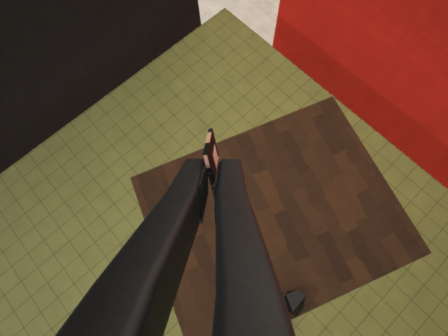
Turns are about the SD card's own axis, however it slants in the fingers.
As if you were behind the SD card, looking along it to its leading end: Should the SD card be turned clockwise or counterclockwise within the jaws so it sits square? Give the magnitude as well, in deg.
clockwise, 11 degrees

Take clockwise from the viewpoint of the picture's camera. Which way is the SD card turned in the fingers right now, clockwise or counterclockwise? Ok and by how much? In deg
counterclockwise, 11 degrees

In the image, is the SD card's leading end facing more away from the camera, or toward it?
away

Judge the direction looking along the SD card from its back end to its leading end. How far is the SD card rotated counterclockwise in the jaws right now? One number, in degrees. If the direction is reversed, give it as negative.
11
